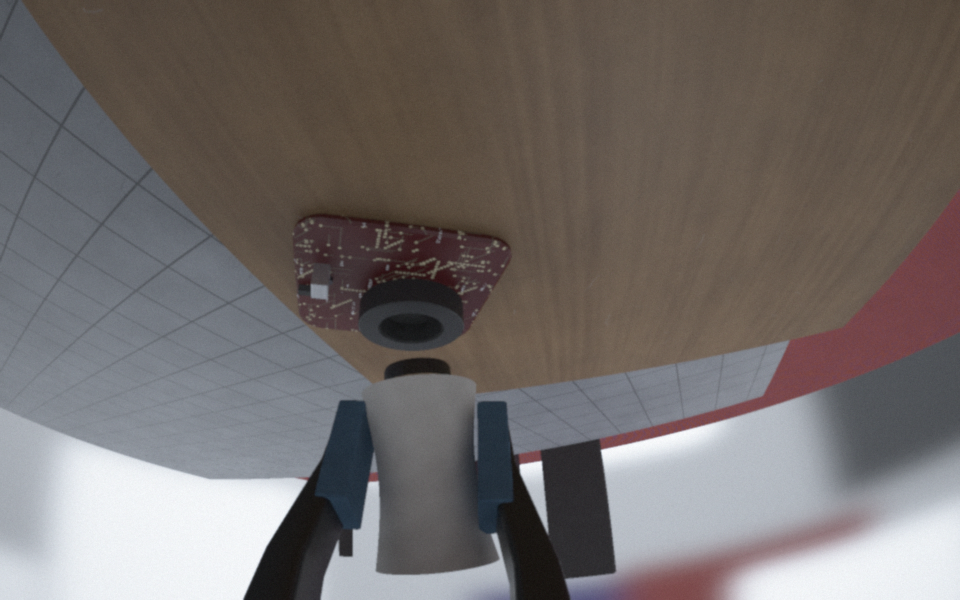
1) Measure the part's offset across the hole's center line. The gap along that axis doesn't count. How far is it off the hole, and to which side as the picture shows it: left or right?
2.0 mm to the right

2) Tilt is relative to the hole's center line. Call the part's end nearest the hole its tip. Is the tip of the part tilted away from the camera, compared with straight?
No

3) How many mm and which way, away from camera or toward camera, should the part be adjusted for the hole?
5.5 mm away from the camera.

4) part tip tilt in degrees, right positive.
-4

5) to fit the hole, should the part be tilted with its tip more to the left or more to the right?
right
